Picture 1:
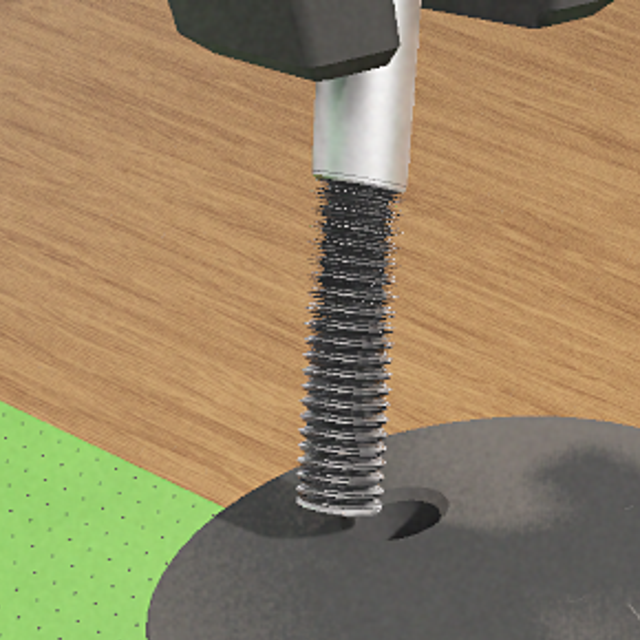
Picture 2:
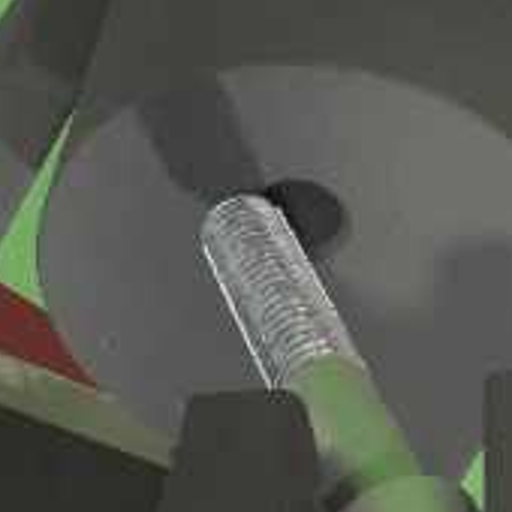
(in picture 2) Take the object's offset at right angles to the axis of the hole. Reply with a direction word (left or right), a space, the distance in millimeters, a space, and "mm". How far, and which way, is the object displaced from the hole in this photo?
left 4 mm
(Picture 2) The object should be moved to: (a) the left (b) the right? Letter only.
b
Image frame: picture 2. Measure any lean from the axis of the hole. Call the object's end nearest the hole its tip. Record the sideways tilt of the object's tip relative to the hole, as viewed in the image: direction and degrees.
Left, 20°
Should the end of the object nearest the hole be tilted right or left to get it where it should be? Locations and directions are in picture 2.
right
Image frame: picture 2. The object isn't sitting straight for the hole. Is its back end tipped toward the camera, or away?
Toward
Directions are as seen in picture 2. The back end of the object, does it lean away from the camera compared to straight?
No
